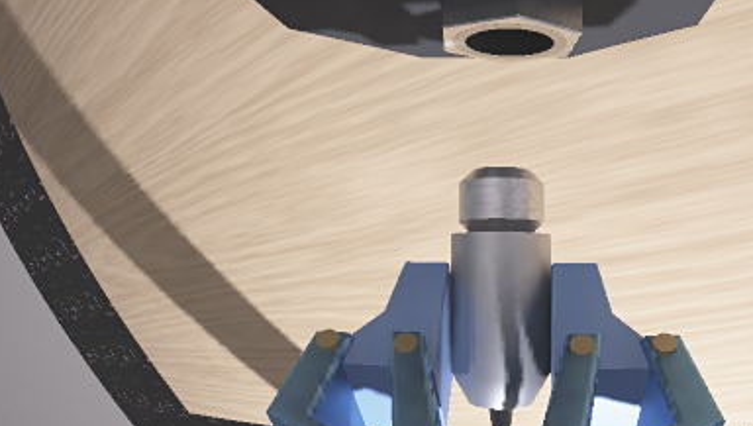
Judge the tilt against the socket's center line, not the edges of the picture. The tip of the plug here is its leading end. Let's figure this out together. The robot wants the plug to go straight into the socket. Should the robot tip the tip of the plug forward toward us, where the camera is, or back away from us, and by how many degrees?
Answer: Forward toward us, 3 degrees.
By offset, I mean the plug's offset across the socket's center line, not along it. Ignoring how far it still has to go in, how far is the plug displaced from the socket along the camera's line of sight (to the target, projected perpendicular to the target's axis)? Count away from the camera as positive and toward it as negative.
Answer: +7 mm
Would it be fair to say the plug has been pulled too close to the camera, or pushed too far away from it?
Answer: pushed
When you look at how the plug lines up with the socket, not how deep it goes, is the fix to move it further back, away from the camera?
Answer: No
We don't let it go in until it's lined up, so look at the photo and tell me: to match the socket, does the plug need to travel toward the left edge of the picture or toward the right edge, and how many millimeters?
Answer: Toward the right edge, 1 mm
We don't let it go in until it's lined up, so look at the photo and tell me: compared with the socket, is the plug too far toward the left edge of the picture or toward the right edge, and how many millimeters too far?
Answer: Toward the left edge, 1 mm
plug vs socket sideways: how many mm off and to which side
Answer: 1 mm, left
